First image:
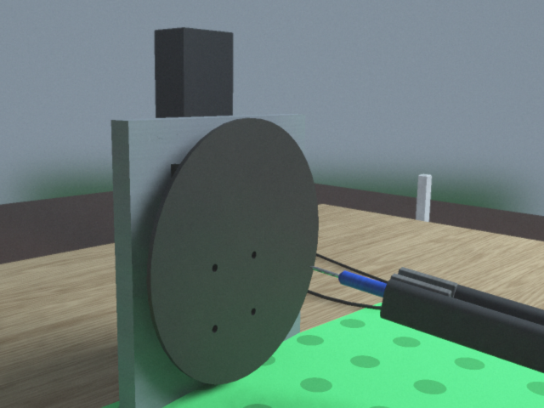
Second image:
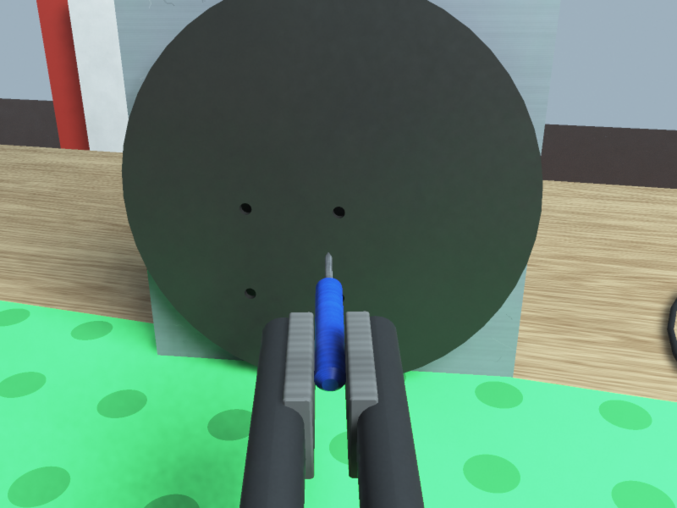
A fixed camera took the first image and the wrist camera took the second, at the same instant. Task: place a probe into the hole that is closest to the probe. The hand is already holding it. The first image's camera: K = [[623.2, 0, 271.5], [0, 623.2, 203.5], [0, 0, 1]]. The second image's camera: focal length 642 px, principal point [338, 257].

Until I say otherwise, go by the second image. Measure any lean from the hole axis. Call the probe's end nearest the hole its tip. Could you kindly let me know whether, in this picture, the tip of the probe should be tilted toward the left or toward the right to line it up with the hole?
The tip should be tilted toward the right.
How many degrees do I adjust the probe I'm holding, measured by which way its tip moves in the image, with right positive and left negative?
10°
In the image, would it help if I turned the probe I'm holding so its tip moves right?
Yes
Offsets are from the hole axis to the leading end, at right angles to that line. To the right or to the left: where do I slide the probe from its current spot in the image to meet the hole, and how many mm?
To the left, 1.0 mm
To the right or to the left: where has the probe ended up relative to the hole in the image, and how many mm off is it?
To the right, 1.0 mm
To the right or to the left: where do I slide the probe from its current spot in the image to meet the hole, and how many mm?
To the left, 1.0 mm
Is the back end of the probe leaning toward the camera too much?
No
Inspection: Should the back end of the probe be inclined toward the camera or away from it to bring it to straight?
The back end should be inclined 6° toward the camera.
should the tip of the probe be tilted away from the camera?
yes
